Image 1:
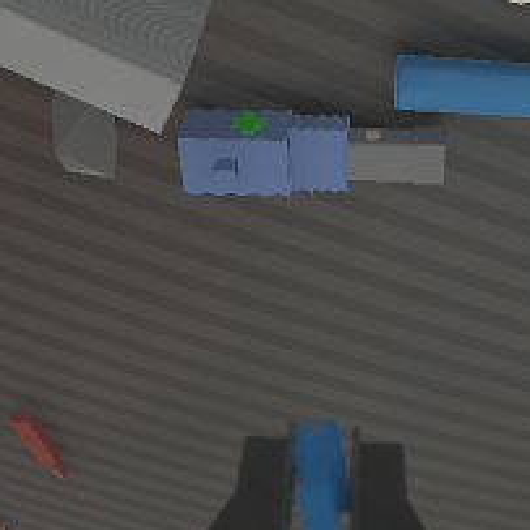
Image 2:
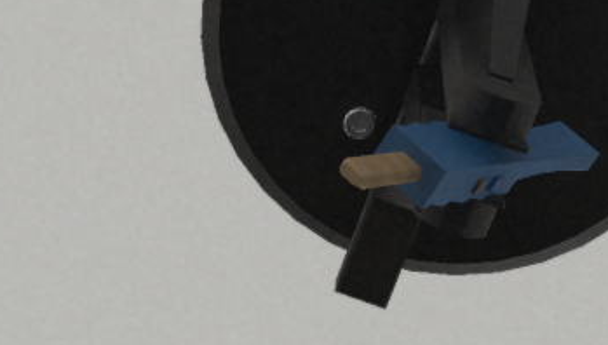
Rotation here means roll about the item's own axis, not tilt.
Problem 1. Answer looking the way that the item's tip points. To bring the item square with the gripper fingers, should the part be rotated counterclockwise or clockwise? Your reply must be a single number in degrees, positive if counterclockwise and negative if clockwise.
-13
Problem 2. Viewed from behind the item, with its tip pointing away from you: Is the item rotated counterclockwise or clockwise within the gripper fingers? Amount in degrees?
counterclockwise, 13 degrees
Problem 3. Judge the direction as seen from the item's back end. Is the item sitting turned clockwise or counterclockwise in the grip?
counterclockwise
